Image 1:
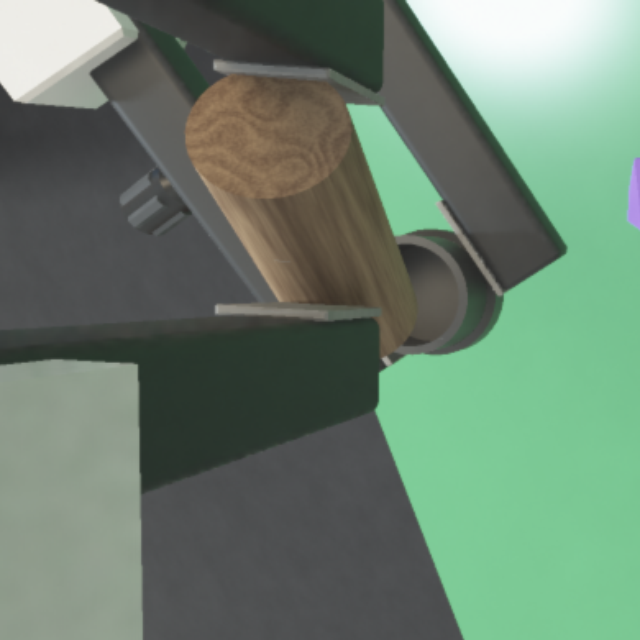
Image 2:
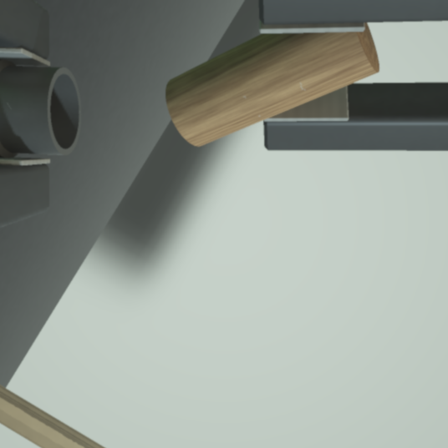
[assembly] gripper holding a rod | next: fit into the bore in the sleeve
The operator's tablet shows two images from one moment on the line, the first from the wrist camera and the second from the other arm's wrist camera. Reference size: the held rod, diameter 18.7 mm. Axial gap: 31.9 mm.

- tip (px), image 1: [357, 310]
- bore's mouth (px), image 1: [408, 295]
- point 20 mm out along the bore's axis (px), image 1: [369, 299]
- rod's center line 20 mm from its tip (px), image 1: [326, 248]
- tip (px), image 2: [187, 112]
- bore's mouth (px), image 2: [65, 112]
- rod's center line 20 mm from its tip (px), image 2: [254, 81]
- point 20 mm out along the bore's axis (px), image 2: [140, 114]
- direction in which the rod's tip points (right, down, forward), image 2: [-0.84, 0.28, 0.47]
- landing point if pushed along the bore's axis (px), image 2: [69, 107]
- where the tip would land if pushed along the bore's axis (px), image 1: [420, 302]
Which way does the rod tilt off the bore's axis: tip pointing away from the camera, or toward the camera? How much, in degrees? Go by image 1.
away, 13°
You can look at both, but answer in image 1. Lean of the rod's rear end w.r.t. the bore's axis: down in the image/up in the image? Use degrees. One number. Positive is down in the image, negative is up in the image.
-28
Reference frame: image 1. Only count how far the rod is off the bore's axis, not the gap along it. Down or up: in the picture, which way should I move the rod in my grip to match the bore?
up
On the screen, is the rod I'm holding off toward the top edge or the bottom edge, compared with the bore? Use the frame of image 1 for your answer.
bottom
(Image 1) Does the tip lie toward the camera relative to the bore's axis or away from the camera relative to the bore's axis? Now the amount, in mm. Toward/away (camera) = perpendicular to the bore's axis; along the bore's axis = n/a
toward, 2.0 mm
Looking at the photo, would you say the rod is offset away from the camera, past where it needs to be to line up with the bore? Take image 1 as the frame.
No
